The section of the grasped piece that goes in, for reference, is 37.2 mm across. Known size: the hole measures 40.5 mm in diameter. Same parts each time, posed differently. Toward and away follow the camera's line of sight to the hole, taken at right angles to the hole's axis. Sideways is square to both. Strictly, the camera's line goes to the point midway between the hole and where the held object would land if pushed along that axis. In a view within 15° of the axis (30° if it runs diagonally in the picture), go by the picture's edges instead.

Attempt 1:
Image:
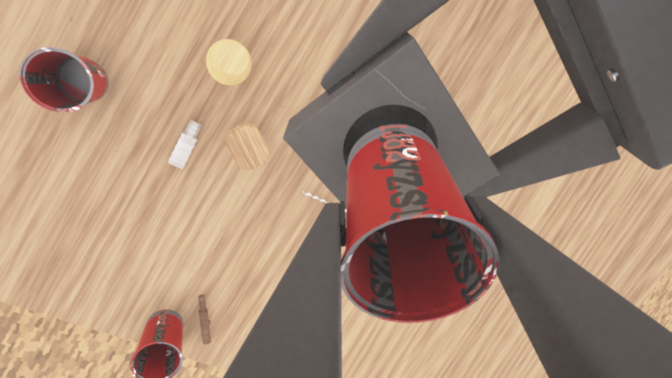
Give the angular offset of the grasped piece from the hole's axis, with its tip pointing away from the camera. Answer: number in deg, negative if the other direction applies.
-6
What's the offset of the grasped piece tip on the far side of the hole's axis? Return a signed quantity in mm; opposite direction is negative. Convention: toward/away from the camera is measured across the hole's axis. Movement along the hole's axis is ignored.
3
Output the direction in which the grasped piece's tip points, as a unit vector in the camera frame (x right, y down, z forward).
[0.00, -0.58, 0.82]
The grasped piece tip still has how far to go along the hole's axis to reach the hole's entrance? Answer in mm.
8 mm

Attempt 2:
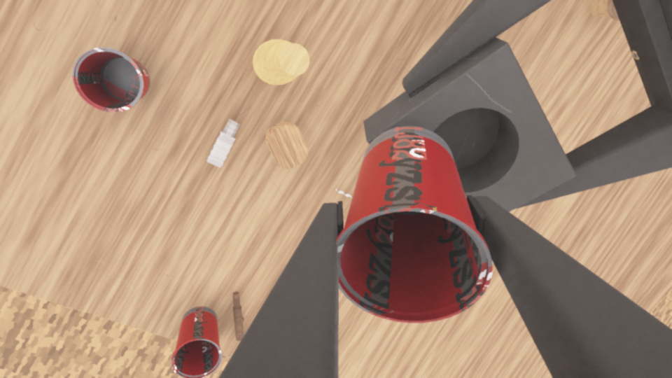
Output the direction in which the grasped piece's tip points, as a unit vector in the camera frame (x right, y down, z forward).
[0.15, -0.55, 0.82]
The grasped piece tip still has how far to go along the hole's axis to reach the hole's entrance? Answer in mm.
11 mm

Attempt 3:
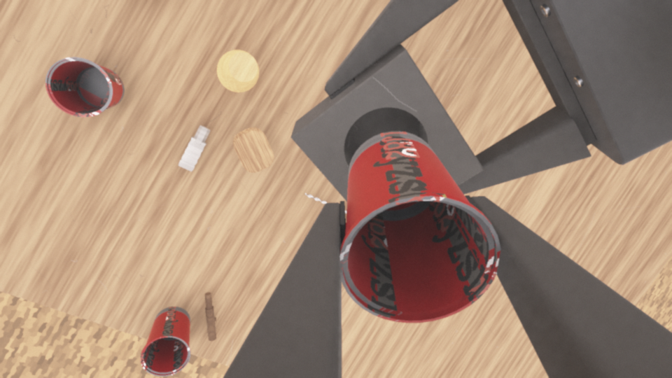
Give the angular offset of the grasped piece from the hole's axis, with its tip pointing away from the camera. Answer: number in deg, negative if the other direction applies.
0
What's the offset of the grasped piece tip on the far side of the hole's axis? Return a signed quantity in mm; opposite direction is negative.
0
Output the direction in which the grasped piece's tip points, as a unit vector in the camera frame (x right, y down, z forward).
[0.01, -0.47, 0.88]
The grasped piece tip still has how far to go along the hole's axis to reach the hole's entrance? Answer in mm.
28 mm

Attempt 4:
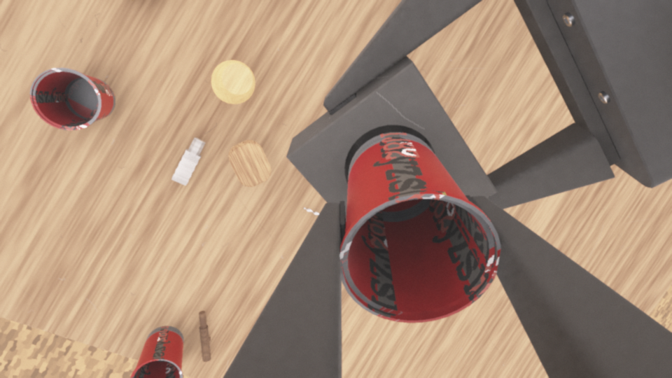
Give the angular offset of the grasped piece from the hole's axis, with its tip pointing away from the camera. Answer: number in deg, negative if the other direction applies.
0
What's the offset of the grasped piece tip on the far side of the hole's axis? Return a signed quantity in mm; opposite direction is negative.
-1
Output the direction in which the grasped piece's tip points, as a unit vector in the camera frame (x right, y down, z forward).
[0.01, -0.46, 0.89]
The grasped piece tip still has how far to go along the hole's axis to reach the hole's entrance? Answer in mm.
9 mm

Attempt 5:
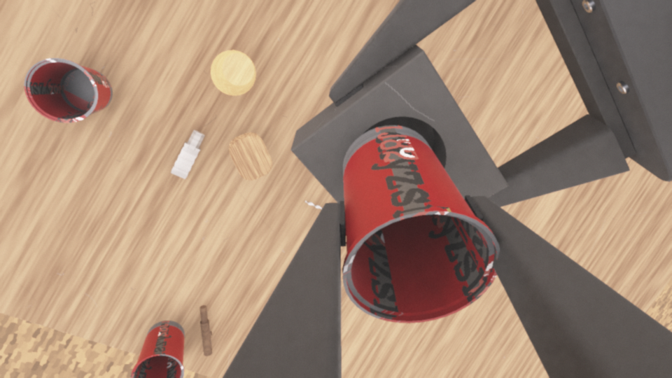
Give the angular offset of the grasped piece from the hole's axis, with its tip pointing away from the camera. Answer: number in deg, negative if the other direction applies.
-7
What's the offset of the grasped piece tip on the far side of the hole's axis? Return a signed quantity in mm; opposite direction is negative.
-2
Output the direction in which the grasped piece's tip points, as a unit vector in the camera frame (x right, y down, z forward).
[-0.05, -0.56, 0.83]
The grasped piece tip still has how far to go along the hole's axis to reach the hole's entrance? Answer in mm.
5 mm

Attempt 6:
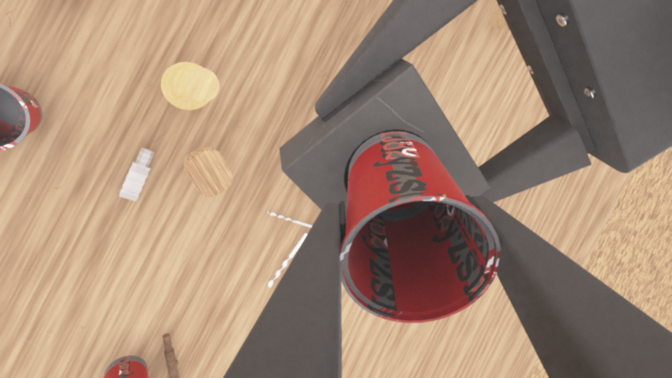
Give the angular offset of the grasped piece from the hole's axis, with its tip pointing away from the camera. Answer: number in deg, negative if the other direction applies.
6
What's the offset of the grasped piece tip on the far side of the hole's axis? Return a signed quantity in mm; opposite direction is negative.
-2
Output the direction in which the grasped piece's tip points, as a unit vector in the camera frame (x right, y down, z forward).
[0.01, -0.47, 0.88]
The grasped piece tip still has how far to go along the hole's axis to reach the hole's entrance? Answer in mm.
4 mm

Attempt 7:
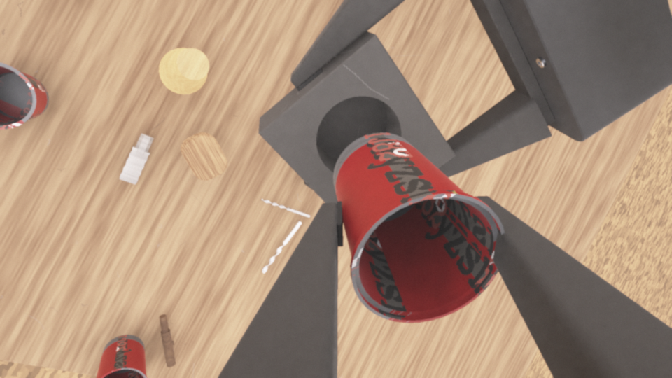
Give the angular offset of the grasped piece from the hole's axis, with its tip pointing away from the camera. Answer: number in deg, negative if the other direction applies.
0
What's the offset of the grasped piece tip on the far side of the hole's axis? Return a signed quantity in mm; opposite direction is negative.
7
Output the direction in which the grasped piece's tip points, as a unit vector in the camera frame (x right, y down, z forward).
[-0.15, -0.45, 0.88]
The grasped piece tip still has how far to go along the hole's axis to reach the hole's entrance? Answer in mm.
25 mm

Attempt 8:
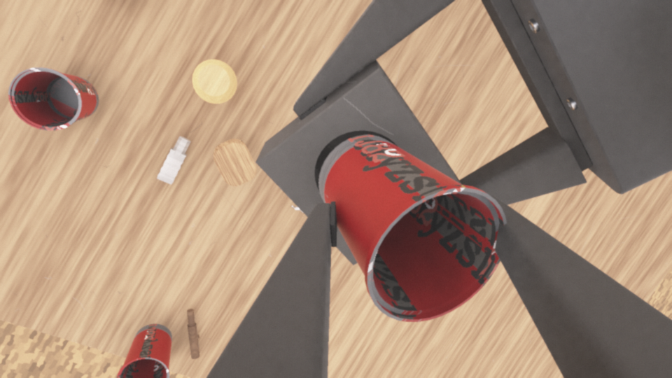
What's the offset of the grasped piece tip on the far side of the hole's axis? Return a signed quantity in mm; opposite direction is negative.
-2
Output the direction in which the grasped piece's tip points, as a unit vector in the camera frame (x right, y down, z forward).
[-0.32, -0.42, 0.85]
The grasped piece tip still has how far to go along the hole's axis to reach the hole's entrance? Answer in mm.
8 mm
